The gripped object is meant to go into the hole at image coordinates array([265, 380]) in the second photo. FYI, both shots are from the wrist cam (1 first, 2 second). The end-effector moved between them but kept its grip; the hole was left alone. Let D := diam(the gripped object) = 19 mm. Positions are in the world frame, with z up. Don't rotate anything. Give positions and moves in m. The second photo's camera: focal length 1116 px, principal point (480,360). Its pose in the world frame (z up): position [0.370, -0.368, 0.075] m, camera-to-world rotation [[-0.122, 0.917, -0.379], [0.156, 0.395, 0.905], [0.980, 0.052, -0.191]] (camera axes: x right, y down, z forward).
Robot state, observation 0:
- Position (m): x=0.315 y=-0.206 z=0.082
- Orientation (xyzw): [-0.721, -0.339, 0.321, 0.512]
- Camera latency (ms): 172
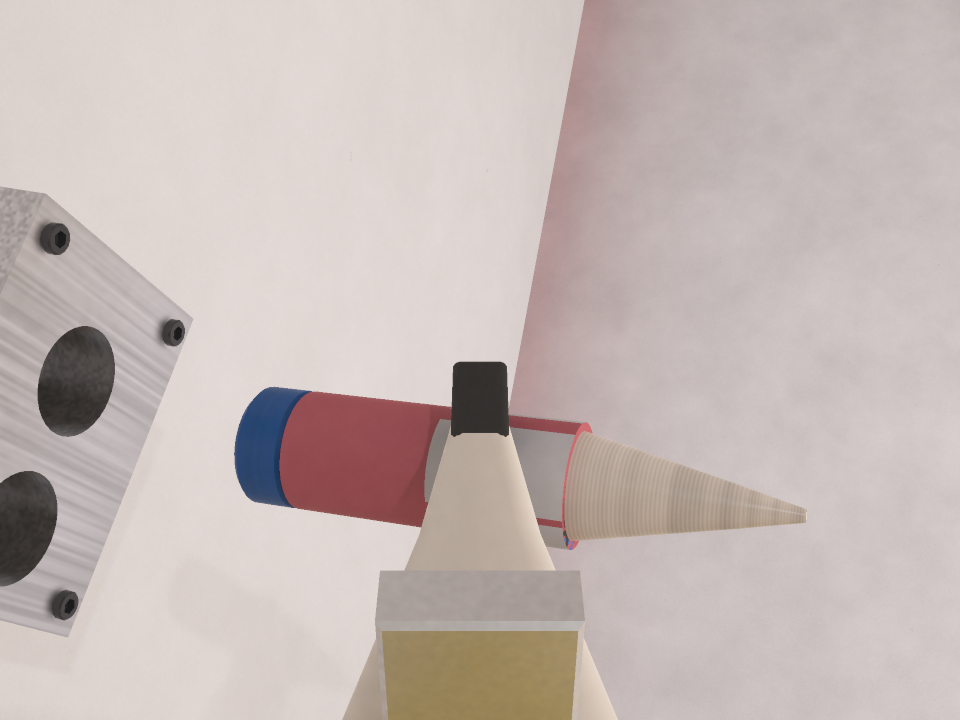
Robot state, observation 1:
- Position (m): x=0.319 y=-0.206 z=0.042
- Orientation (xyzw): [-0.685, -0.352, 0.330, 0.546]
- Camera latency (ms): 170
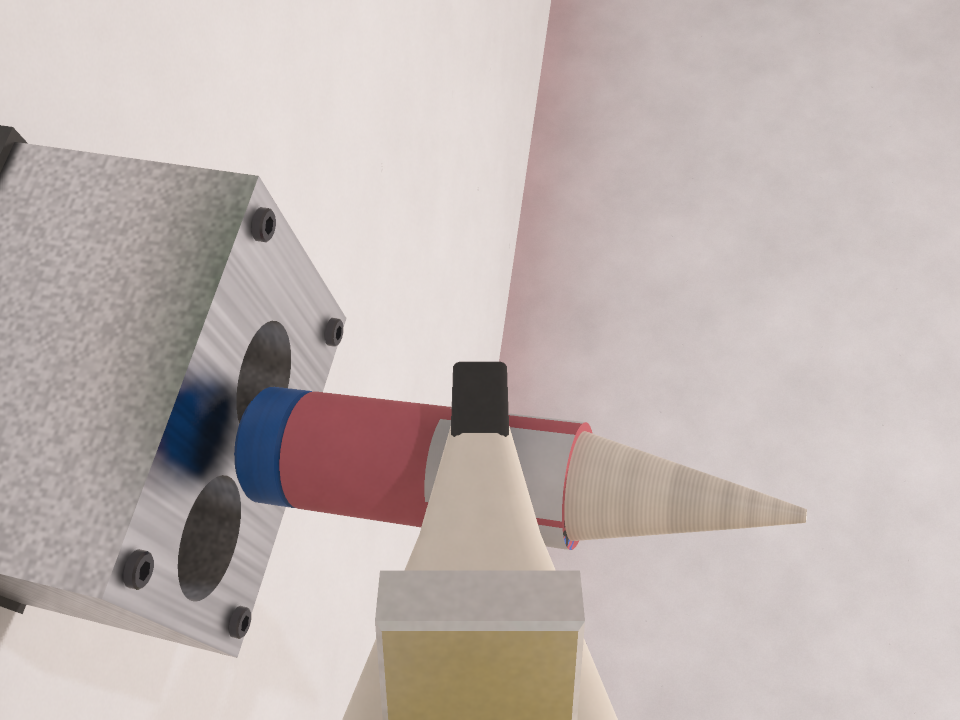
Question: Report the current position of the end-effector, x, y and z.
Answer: x=0.319 y=-0.206 z=0.042

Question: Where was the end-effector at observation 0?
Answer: x=0.315 y=-0.206 z=0.082

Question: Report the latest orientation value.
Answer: [-0.685, -0.352, 0.330, 0.546]

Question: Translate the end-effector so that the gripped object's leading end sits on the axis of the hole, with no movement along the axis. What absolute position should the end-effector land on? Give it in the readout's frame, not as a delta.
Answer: x=0.308 y=-0.205 z=0.043

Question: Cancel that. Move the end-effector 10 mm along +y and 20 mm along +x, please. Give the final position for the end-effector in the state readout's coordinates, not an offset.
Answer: x=0.339 y=-0.196 z=0.042
